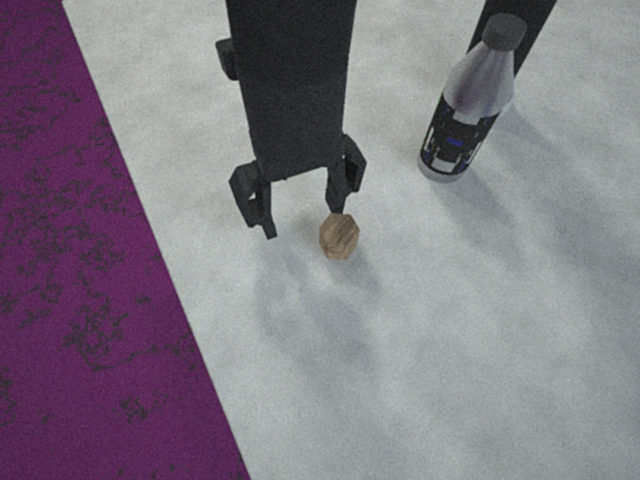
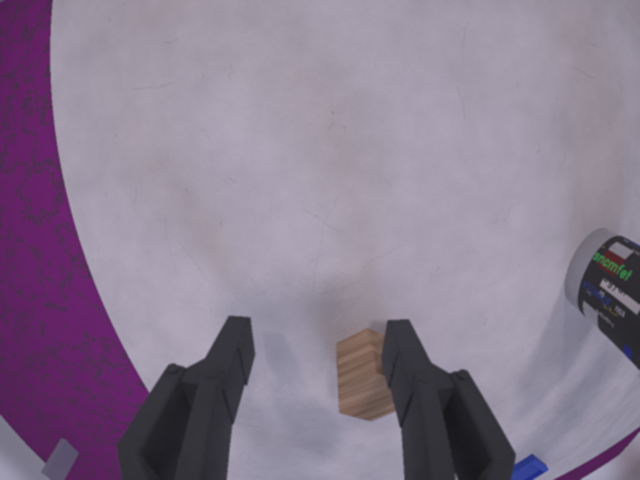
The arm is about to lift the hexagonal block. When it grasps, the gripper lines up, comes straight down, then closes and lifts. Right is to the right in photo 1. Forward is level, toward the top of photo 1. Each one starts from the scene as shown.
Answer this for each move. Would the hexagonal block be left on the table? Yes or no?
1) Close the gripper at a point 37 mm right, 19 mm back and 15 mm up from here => Yes
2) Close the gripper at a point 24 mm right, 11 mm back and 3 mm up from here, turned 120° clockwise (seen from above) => No
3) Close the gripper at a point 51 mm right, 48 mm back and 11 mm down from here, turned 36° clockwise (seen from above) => Yes
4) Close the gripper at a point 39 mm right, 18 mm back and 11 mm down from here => No
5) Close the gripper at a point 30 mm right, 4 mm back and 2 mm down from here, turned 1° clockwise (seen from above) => No
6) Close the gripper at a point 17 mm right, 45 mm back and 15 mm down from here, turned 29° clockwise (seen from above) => Yes
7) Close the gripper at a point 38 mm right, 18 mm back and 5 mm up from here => No
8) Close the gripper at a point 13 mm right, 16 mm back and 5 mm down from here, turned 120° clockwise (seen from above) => Yes
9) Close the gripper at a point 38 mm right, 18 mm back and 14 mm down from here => No
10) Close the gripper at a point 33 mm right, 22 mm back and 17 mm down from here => No
